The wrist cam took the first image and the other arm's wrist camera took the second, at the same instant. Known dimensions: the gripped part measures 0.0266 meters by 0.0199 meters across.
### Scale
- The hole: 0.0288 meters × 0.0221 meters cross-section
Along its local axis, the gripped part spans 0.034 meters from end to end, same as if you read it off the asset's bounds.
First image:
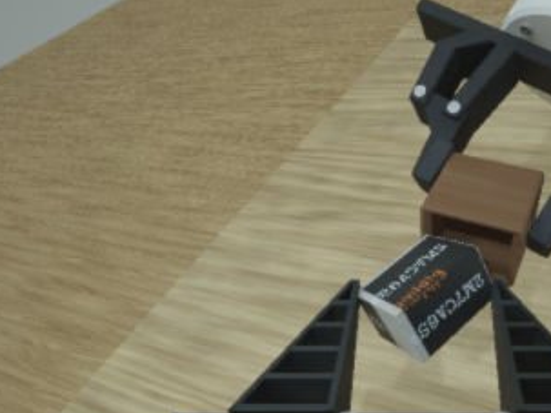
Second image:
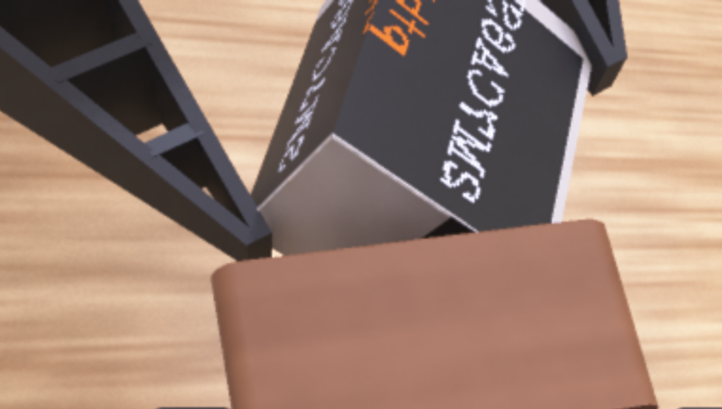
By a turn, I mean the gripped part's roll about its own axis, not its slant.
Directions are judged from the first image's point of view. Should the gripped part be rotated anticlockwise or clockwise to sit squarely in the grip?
clockwise

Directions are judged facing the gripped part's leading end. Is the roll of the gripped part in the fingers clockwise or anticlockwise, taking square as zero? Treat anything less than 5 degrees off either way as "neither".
clockwise

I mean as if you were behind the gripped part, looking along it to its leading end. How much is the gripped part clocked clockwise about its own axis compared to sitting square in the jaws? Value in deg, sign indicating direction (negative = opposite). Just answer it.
-35

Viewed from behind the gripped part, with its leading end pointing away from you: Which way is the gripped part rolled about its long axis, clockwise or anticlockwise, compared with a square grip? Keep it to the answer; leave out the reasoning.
anticlockwise
